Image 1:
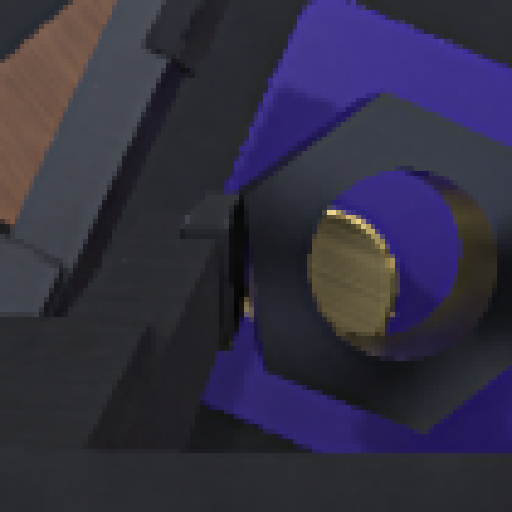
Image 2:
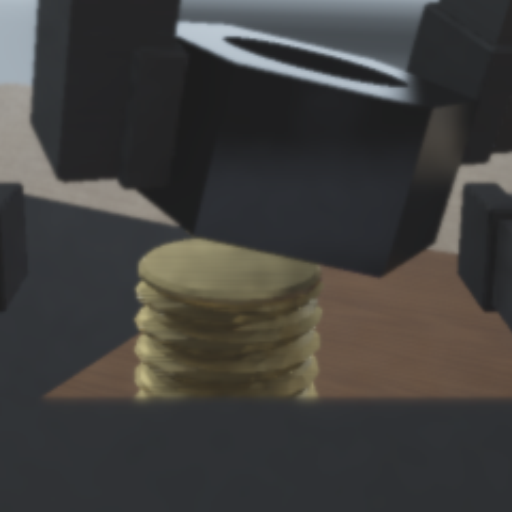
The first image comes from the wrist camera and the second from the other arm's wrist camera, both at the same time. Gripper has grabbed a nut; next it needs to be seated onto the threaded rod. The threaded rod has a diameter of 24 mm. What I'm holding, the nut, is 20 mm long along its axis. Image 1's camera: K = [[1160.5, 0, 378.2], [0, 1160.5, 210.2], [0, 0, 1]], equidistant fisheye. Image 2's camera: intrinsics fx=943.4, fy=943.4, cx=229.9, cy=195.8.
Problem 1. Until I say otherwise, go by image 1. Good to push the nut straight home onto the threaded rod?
No. Swing the nut's tail end 10° left and 6° toward the top of the picture, pivoting on its leading end. Move the nut 8.8 mm left and 5.0 mm toward the bottom of the picture. Then push it straight on.
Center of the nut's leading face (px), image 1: (377,251)
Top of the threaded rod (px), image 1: (318,285)
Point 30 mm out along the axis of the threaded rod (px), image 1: (305,287)
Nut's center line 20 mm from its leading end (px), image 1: (404,264)
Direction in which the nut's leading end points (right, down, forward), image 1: [-0.17, -0.05, 0.98]
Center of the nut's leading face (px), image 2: (275,210)
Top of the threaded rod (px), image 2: (230,262)
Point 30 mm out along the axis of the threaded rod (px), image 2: (238,20)
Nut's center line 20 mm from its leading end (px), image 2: (314,63)
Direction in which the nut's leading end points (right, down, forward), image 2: [-0.23, 0.94, 0.26]
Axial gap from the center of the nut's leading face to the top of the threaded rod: 4.8 mm
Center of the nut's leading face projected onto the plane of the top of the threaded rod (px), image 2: (274,244)
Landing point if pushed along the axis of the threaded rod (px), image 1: (377,252)
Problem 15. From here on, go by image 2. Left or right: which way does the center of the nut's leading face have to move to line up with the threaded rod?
Left
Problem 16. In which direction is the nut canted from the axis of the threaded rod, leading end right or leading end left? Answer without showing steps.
Left
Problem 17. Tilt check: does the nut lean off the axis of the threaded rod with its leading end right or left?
Left
